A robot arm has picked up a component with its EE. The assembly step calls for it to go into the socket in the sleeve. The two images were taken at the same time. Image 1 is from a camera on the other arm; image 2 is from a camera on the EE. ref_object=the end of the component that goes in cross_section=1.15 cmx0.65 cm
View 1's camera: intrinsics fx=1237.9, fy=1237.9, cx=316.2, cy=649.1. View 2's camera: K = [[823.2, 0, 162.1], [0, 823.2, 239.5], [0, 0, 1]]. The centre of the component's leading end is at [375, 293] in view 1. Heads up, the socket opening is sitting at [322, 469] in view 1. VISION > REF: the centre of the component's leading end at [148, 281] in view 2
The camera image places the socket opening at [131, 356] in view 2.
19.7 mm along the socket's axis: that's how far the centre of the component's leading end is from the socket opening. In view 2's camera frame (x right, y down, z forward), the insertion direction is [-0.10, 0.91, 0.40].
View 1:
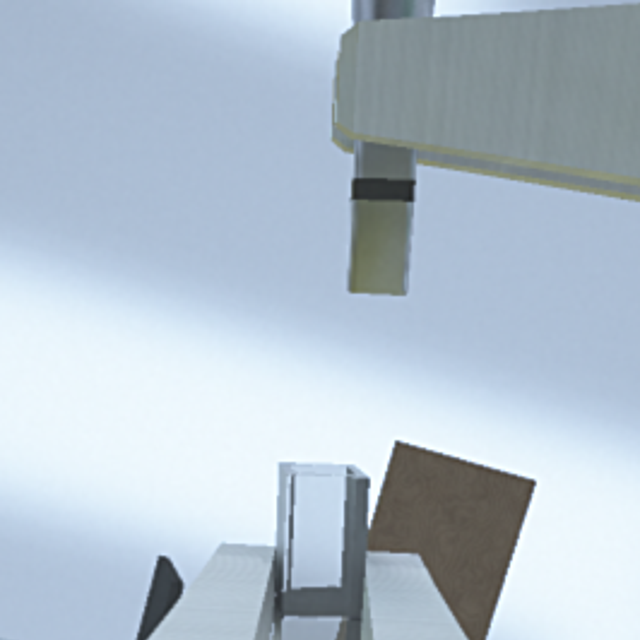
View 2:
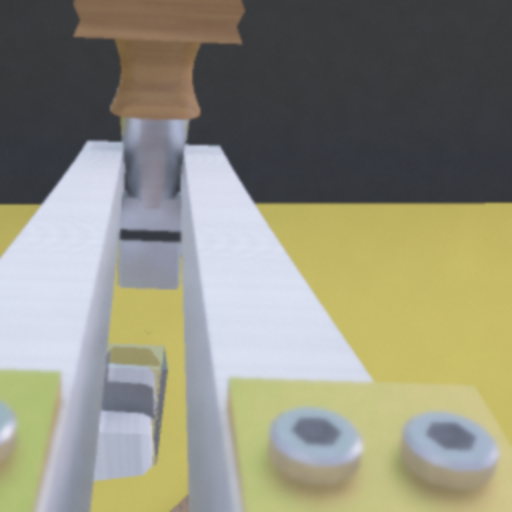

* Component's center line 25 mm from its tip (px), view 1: [390, 49]
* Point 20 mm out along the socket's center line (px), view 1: [330, 288]
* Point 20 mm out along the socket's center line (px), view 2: [140, 267]
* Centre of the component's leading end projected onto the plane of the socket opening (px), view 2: [139, 370]
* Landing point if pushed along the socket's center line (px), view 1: [366, 469]
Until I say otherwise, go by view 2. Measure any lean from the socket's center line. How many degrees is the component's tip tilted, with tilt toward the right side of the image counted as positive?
3°
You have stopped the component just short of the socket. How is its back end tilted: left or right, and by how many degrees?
Left, 3°
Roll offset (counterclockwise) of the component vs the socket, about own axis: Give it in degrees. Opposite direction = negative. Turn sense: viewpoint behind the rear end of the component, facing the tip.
-5
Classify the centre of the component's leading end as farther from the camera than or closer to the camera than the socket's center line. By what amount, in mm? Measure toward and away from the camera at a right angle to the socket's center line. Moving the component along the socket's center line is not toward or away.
Closer, 5.1 mm
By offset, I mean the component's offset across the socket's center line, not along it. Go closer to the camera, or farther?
Farther.
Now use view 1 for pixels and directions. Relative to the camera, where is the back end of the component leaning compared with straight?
Toward the camera
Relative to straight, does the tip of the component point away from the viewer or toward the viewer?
away
